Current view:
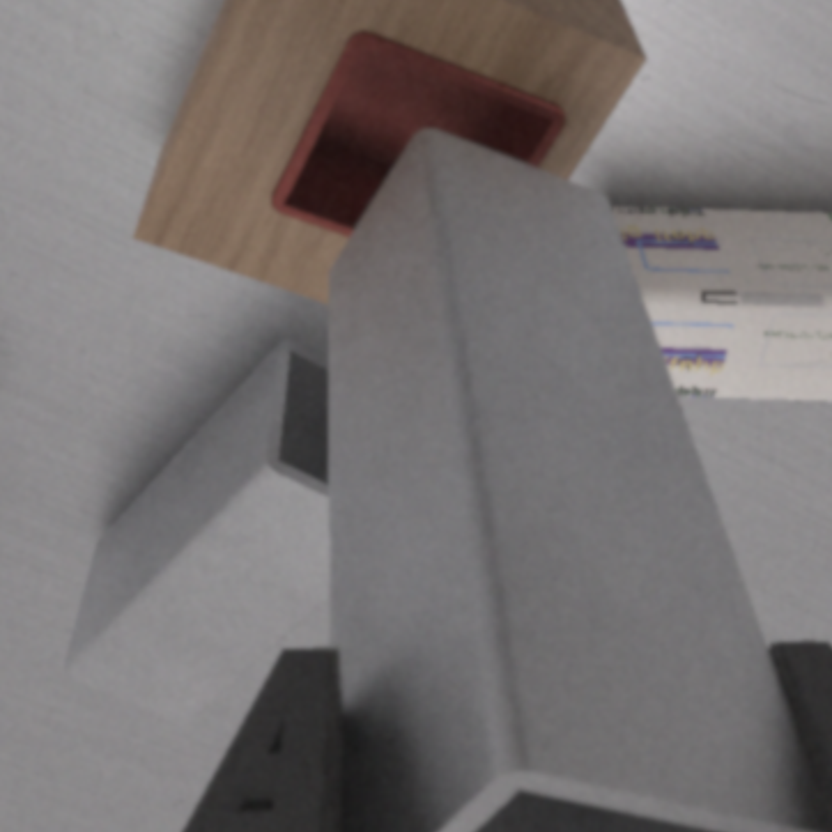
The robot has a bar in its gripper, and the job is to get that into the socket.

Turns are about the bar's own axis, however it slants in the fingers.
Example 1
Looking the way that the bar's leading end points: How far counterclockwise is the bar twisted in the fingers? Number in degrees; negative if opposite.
-28.7
